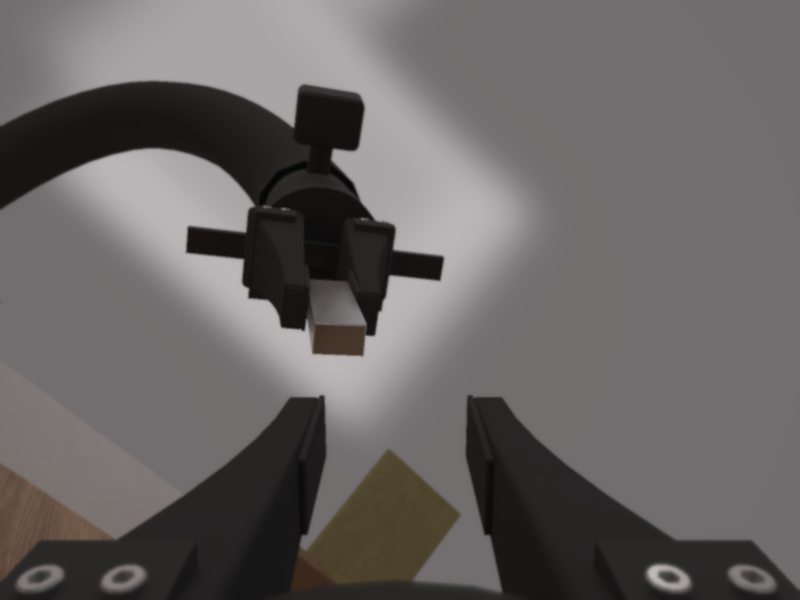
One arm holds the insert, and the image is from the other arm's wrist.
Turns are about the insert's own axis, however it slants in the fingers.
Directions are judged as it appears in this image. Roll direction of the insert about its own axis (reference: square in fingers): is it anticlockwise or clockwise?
Anticlockwise
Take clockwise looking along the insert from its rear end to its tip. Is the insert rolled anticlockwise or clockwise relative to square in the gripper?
Clockwise
